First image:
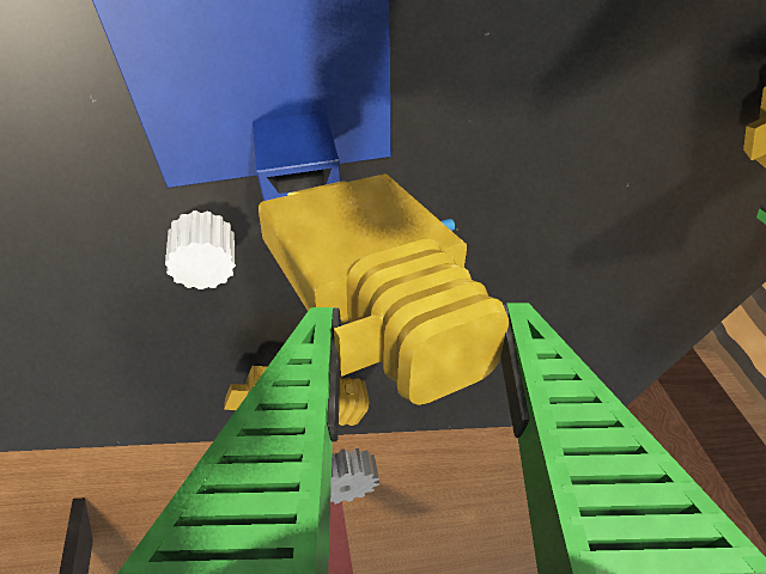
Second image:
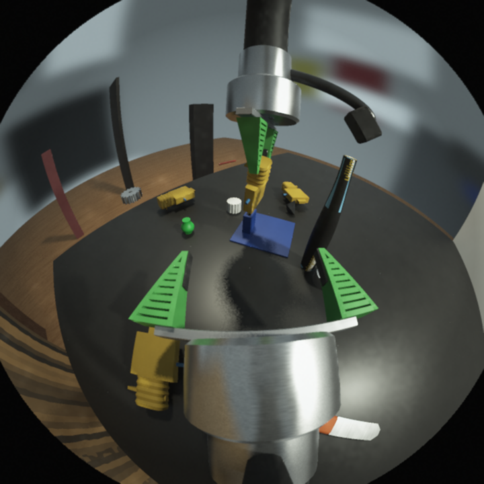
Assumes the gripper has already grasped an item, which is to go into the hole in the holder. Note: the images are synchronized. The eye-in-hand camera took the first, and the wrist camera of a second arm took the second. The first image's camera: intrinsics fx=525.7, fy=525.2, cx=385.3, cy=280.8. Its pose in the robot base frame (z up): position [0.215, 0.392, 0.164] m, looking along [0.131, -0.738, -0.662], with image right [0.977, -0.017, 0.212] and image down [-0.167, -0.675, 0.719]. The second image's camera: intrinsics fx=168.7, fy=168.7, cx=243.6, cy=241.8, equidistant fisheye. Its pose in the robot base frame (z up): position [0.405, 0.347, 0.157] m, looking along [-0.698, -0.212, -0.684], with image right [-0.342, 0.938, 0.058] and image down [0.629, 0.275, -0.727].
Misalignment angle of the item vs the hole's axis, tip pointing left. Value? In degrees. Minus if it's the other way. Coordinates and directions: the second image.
3

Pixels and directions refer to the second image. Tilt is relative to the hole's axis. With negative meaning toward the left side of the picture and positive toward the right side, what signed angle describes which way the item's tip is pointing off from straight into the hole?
-3°

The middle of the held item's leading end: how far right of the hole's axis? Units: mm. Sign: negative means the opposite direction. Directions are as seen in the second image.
2.8

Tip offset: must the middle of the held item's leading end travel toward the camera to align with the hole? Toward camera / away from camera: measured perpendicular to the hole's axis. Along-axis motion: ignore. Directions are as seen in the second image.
No

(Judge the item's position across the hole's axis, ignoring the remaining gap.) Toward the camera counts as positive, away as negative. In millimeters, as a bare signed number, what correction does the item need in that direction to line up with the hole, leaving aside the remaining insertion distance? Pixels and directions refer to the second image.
-4.7

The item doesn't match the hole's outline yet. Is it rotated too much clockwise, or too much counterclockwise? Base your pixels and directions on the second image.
It's rotated too much clockwise.

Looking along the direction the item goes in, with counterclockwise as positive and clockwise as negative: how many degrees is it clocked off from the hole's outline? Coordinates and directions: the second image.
-5°

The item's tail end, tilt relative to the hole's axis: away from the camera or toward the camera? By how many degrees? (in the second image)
18° toward

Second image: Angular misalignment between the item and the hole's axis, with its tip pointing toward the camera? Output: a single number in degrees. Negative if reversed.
-18
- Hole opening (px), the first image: (300, 181)
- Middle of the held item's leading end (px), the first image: (316, 194)
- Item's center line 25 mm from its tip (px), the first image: (354, 238)
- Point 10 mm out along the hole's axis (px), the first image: (304, 201)
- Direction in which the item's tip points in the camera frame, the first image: [-0.47, -0.56, 0.68]
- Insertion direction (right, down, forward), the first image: [-0.21, -0.72, 0.66]
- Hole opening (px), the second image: (250, 212)
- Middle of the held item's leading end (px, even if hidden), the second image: (252, 206)
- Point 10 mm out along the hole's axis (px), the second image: (250, 206)
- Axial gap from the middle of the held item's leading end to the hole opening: 12.4 mm
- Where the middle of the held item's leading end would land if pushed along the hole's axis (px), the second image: (251, 214)
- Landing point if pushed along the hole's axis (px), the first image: (311, 169)
